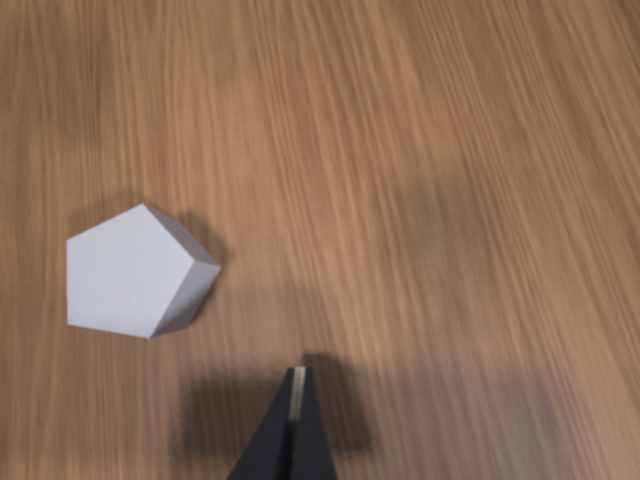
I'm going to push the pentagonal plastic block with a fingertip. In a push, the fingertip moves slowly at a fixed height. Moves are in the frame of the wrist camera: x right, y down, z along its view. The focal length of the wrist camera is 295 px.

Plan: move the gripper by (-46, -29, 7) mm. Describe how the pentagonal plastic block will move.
It slides along with almost no turn.
